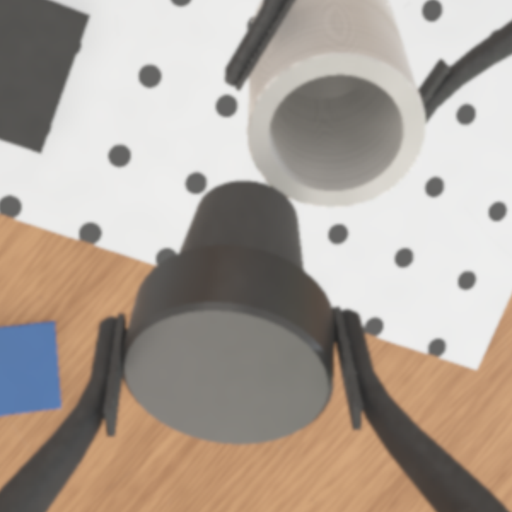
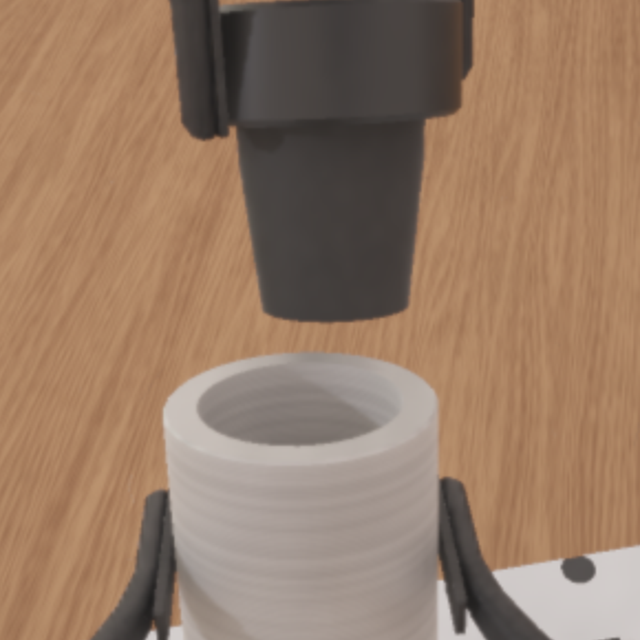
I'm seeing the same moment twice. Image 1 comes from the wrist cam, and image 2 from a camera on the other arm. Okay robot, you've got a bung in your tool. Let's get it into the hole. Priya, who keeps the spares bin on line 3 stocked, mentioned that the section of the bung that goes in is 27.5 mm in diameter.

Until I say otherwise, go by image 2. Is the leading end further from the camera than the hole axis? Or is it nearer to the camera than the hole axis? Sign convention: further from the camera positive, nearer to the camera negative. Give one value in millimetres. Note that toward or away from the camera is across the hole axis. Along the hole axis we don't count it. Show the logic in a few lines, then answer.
Image 2: leading end at [334, 306], hole at [299, 401]
Image 1: leading end at [246, 220], hole at [335, 135]
Let g be the gap along the axis, d the offset away from image 2's camera, and s the offset to the right in image 2
s ≈ 5.6 mm
In image 2 it looks 14.3 mm out along the axis: 0.92 g + 0.4 d - 0.01 s = 14.3
In image 1 it looks -21.3 mm across the axis (right is positive): -0.66 d - 0.75 s = -21.3
Solving: g = 4.3 mm, d = 25.9 mm
Final answer: +25.9

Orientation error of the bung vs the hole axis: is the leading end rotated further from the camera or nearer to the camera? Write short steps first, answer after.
If it were straight, the bung would be seen about 71° from end-on
It's seen about 78° from end-on
Its tail end leans 78 - 71 = 7° further from the camera, so its leading end points nearer to the camera
Final answer: Nearer

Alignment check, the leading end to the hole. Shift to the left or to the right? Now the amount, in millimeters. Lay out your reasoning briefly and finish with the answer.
Leading end at [334, 306], hole at [299, 401]
Gap along the axis ≈ 4.4 mm
Pushed straight in, it lands at [335, 333]
Its miss has a component of 38.7 px to the right
Scale that way ≈ 6.93 px/mm
Offset = 38.7 / 6.93 = 5.6 mm
Final answer: Left, 5.6 mm

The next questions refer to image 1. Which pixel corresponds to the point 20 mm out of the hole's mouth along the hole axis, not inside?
[342, 187]

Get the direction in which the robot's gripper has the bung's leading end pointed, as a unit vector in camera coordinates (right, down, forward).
[0.14, -0.63, 0.76]

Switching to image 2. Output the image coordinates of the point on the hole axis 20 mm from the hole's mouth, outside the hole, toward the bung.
[293, 257]

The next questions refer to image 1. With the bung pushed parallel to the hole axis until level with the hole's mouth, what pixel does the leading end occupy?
[246, 209]

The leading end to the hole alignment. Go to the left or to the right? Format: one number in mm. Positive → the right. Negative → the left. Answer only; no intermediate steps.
+19.5

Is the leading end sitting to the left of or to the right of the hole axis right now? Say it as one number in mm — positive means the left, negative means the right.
+19.5
